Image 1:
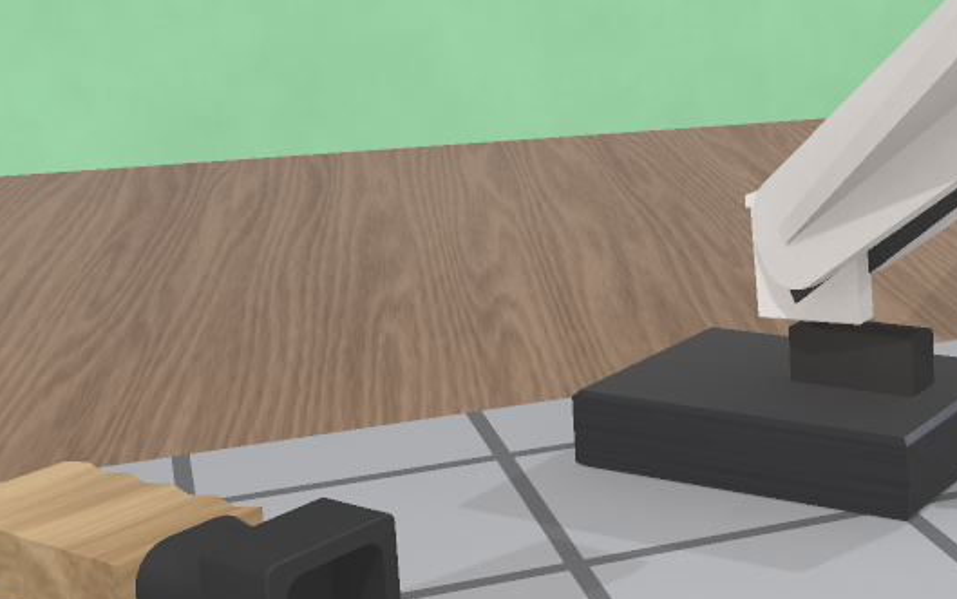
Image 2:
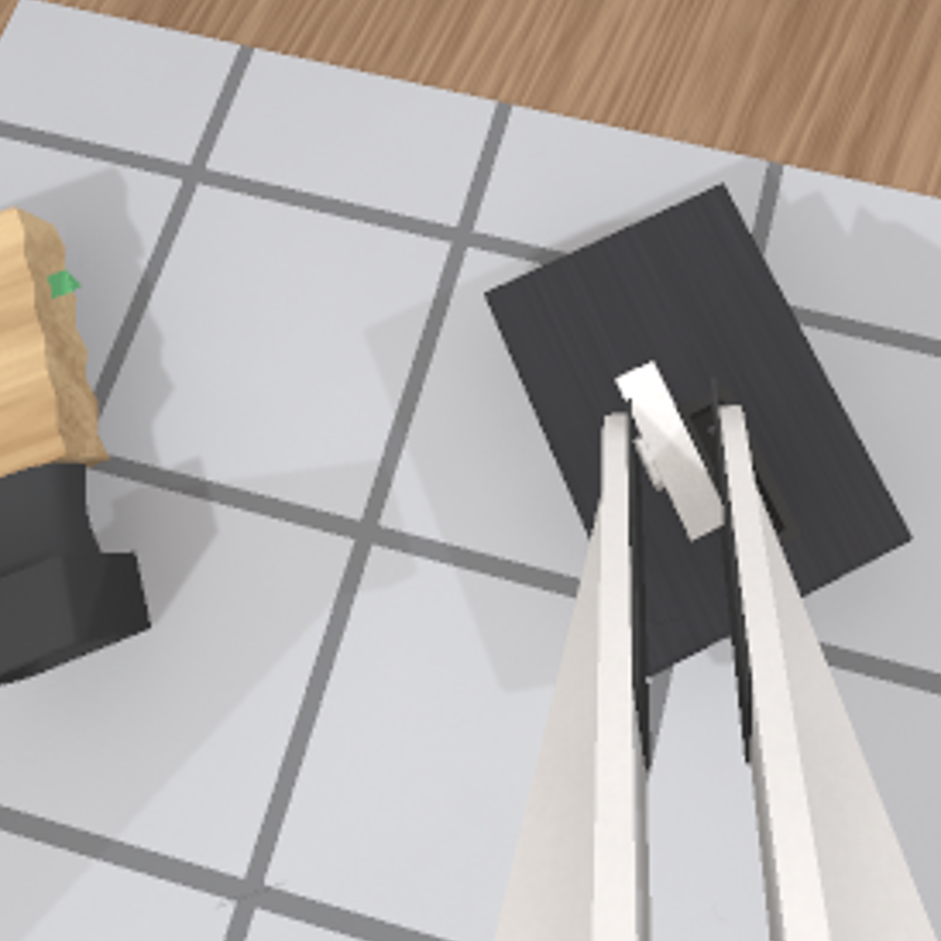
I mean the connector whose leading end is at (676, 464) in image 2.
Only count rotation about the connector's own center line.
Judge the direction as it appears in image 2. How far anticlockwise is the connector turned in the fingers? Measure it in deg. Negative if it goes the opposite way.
22
